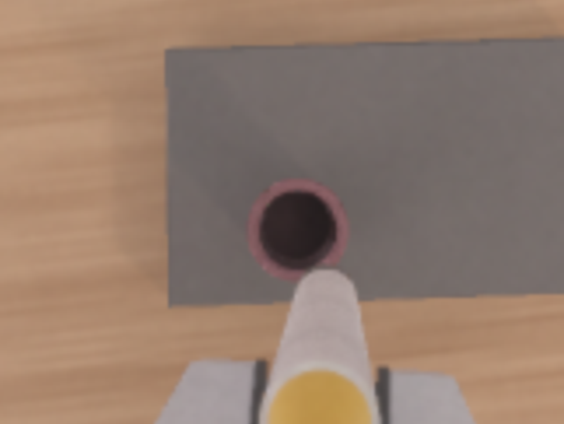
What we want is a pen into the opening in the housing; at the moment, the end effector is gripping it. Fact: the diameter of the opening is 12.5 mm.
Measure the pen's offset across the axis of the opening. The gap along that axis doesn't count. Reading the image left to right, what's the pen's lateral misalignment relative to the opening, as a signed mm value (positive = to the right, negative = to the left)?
+3.8 mm
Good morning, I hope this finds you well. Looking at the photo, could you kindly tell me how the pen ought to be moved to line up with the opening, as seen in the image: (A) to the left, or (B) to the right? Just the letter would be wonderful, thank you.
A
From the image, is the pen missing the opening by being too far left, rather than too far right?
No
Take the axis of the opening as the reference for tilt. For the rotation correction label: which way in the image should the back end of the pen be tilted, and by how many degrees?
Right, 2°
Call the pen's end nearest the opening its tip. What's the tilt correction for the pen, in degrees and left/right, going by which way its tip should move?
2° left
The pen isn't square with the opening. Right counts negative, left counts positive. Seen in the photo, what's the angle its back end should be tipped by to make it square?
-2°
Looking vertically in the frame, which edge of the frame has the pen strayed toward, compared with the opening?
The bottom edge
